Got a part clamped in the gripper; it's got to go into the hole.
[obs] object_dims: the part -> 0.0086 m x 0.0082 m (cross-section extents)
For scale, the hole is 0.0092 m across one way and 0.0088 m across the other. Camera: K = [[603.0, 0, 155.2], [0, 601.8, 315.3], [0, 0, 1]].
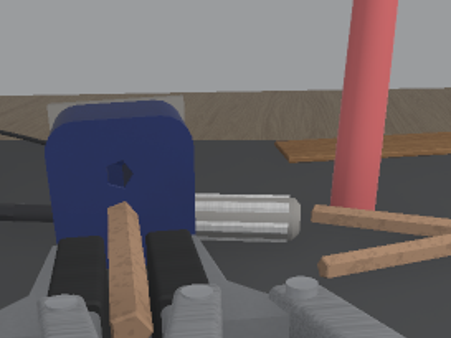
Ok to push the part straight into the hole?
Yes. It's lined up and straight, so slide it straight in.

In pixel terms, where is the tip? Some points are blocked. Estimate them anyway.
(121, 215)

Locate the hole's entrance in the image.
(118, 174)

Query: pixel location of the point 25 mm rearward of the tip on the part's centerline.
(124, 249)

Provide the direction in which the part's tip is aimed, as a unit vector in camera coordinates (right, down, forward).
[-0.08, -0.48, 0.87]

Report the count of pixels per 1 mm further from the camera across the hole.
2.9

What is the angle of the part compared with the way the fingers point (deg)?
2

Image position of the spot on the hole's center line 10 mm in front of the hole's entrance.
(119, 183)

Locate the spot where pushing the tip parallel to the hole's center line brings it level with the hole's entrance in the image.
(118, 175)

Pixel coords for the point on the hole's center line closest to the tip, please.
(121, 214)

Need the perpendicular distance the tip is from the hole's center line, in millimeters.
0
